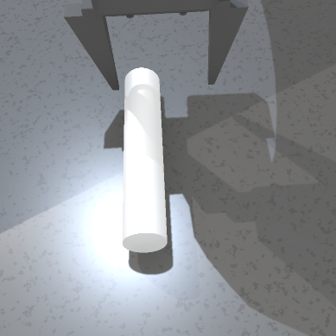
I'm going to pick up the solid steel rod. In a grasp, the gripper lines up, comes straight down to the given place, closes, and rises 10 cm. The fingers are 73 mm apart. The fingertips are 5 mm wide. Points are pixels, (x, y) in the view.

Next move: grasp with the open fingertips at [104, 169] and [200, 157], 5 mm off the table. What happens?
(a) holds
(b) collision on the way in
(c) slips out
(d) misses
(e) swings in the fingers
a
